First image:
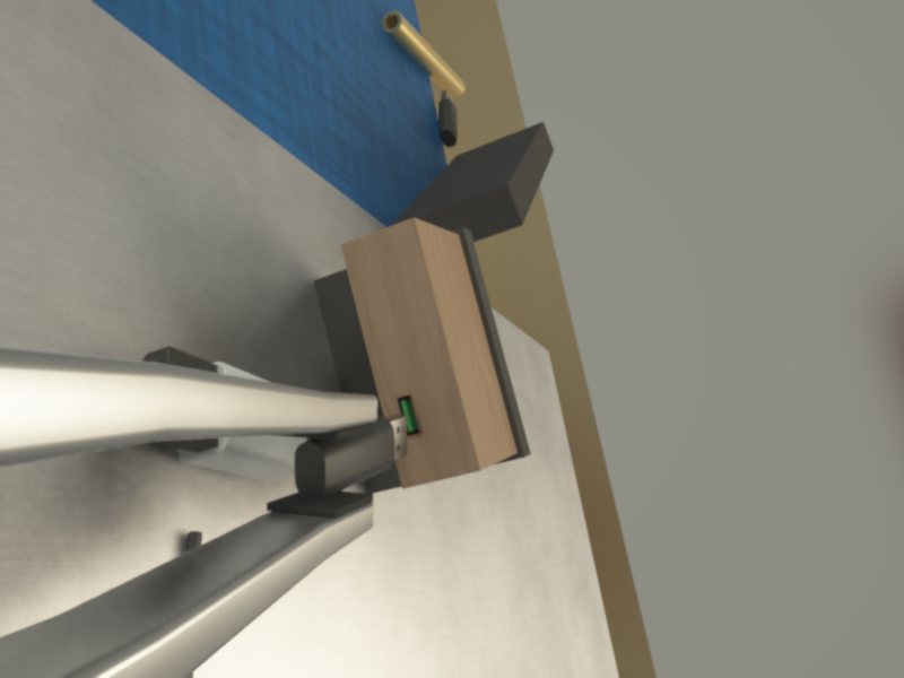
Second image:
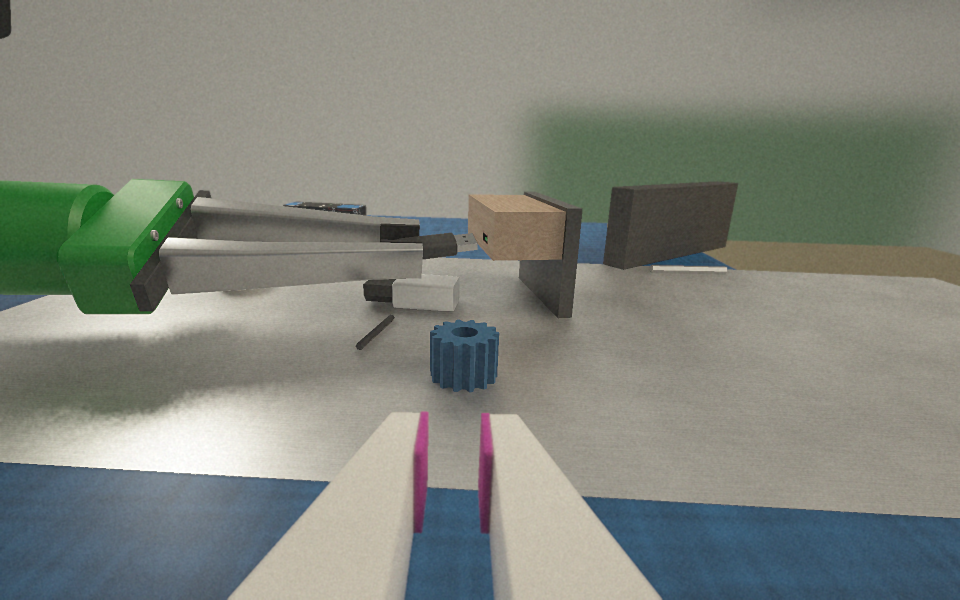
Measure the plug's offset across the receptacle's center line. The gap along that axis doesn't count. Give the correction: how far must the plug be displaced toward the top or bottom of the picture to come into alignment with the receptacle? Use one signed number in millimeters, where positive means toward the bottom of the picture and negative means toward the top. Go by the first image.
-5.0 mm
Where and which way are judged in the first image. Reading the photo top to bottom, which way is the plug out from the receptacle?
Toward the bottom
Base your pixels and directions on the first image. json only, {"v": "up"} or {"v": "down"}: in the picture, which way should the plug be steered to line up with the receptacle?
{"v": "up"}
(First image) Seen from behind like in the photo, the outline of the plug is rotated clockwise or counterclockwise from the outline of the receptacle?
clockwise
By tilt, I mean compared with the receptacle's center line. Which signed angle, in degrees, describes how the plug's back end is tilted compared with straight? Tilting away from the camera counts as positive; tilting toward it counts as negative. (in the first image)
+5°
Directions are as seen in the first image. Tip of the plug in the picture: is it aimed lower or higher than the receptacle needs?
higher
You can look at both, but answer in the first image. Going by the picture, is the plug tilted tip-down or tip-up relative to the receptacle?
tip-up
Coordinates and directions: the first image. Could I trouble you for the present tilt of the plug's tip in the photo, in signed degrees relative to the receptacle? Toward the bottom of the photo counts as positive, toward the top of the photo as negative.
-4°
